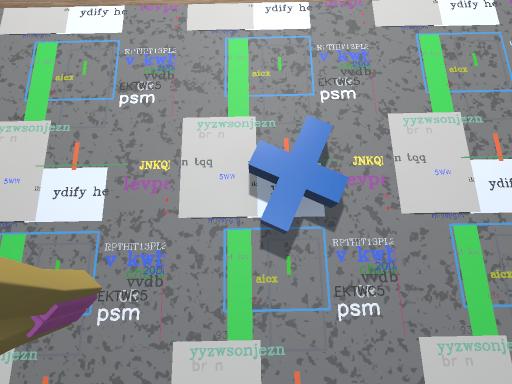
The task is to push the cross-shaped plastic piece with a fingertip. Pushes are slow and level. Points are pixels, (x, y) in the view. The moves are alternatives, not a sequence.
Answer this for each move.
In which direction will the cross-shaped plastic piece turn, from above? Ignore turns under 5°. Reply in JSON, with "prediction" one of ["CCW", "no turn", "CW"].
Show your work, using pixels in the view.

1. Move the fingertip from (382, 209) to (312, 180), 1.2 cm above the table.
Center of mass: (296, 174)
Looking along the push, its line passes 0.3 cm right of the center of mass.
That leaves almost no lever to turn it.
Answer: {"prediction": "no turn"}

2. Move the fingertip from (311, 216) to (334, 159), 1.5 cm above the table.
Center of mass: (296, 174)
Looking along the push, its line passes 3.0 cm right of the center of mass.
Pushing on the right turns it counterclockwise.
Answer: {"prediction": "CCW"}
